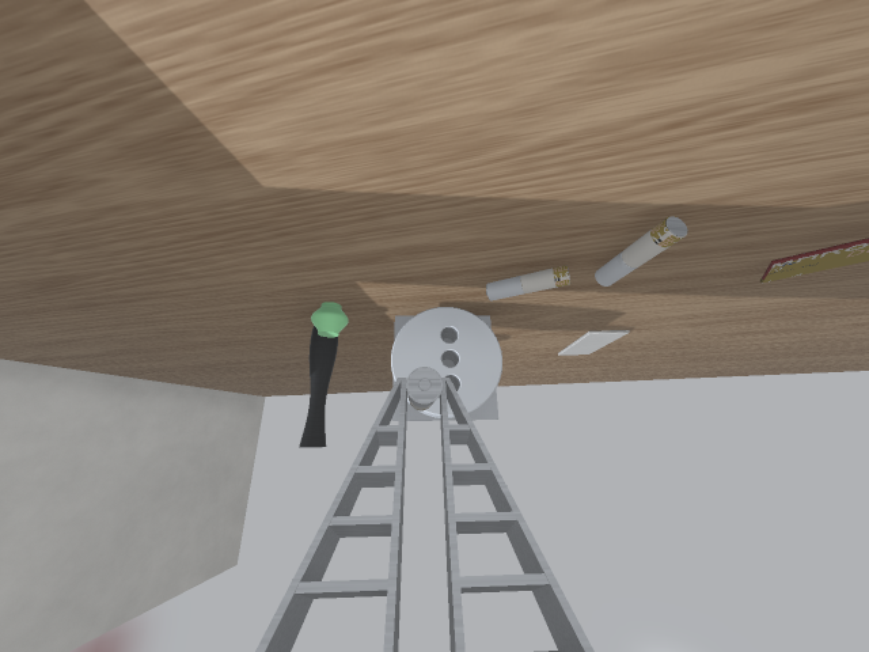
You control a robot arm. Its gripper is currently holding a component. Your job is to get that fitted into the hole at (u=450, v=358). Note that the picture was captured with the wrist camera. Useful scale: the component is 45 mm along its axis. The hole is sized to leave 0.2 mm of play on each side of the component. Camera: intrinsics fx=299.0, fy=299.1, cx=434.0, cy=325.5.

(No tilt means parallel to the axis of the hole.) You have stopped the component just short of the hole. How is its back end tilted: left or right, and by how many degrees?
Right, 2°
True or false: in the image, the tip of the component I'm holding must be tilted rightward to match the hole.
True
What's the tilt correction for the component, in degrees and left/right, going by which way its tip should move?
2° right
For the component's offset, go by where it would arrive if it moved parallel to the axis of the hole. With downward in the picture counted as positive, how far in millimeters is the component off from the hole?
+30 mm
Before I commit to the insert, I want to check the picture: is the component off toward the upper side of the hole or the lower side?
It's off toward the lower side in the picture.
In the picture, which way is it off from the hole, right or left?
left
